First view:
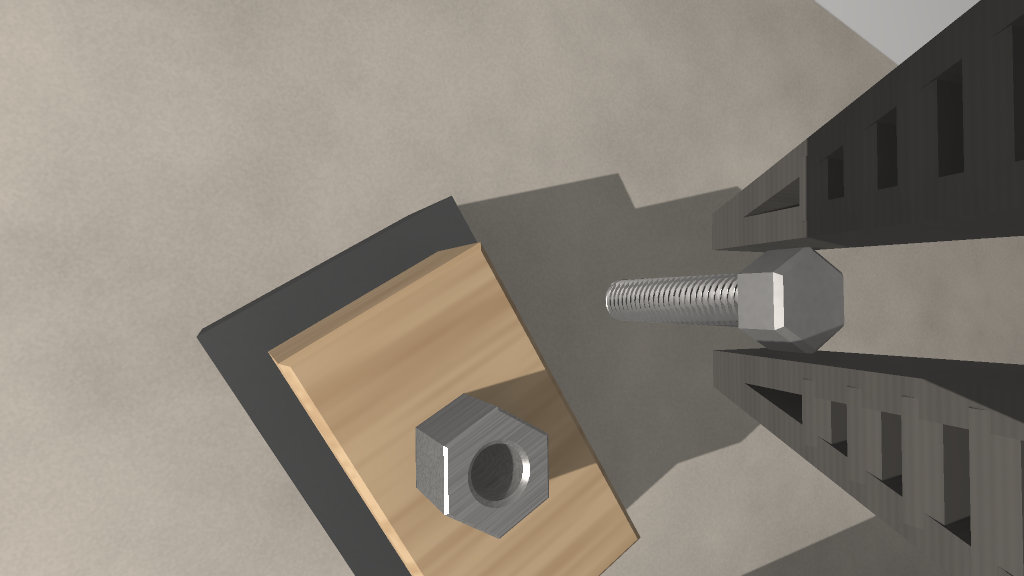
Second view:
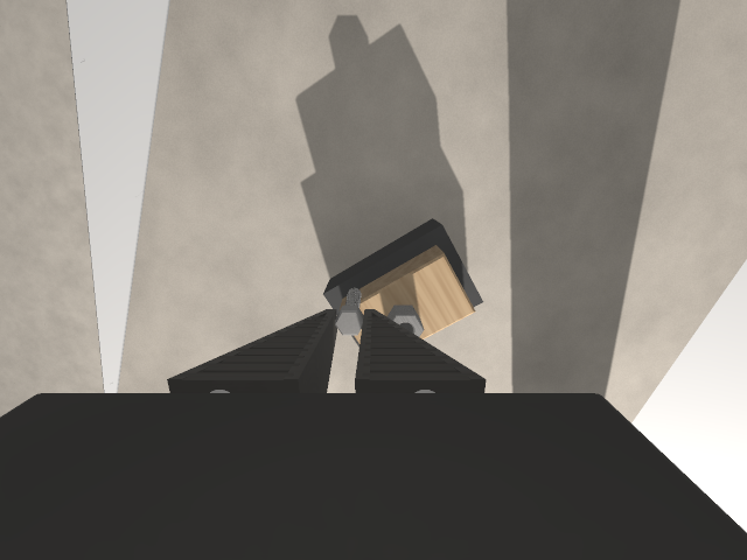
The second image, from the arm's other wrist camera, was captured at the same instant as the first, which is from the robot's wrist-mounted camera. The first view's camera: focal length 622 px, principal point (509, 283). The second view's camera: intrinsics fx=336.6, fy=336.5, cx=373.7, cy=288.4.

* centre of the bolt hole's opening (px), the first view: (499, 473)
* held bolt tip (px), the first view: (621, 300)
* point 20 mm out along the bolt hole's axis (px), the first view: (578, 523)
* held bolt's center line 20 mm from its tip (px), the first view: (724, 300)
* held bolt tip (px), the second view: (354, 293)
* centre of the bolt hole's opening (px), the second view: (405, 330)
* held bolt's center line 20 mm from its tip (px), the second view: (351, 311)
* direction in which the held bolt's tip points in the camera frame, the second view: [0.00, -0.31, 0.95]
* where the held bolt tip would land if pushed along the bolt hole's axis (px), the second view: (354, 292)
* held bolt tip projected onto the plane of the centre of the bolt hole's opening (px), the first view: (615, 300)
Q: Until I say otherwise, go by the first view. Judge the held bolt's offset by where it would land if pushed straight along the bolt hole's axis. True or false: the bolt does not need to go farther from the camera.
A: True
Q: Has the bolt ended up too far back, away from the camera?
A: Yes
